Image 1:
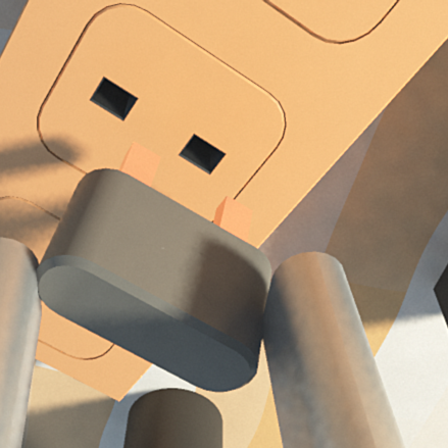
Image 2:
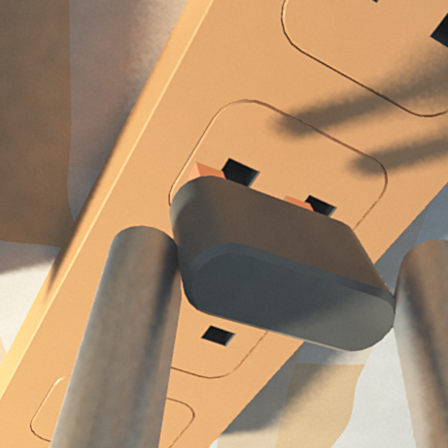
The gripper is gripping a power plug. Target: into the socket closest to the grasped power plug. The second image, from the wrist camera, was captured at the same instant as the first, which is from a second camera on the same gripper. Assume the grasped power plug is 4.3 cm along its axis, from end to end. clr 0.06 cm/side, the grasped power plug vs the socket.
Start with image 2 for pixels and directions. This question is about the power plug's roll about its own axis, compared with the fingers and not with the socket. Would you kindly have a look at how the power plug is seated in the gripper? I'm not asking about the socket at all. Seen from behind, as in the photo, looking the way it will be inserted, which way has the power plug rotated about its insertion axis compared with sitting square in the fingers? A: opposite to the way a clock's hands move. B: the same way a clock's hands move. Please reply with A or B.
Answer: B
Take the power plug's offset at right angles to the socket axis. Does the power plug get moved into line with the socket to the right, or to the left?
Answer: right
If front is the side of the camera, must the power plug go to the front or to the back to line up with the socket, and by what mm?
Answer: To the back, 8.3 mm.
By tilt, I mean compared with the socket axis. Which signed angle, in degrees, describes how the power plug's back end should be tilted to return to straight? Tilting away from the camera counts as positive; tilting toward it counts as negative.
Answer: +6°
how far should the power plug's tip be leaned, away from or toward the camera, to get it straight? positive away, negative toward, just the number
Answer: -6°
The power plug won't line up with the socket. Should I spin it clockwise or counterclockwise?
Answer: Spin it 3° clockwise.
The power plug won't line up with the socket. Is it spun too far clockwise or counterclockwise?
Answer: It's spun 3° too far counterclockwise.
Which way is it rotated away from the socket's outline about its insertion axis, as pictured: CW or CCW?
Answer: CCW
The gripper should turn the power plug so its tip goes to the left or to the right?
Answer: So the tip goes to the right.
